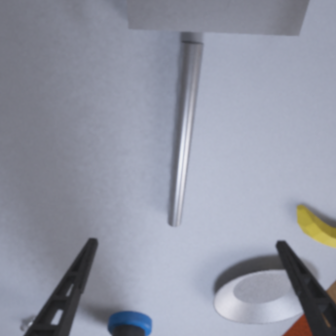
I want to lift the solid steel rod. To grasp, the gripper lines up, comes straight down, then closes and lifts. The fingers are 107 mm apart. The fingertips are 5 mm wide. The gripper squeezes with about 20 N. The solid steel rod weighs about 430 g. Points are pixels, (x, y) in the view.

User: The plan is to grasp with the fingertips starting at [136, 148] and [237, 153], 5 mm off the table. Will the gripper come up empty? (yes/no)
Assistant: no
